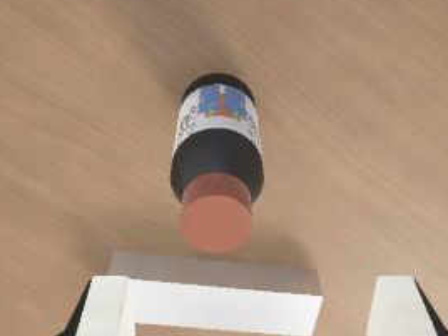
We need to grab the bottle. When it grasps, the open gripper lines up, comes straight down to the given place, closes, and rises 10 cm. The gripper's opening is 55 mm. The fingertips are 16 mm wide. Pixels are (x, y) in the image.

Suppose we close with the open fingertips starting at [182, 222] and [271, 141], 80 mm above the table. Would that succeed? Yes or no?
Yes
